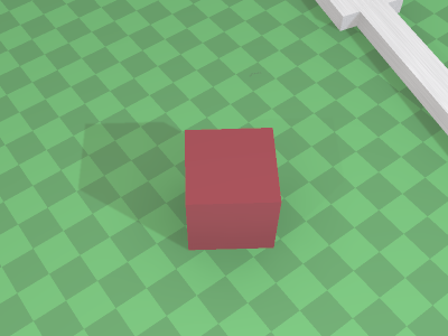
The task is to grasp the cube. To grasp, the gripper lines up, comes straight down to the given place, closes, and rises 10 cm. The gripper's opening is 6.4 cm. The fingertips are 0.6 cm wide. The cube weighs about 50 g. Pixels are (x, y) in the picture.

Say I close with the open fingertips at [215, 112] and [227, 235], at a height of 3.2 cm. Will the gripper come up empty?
No
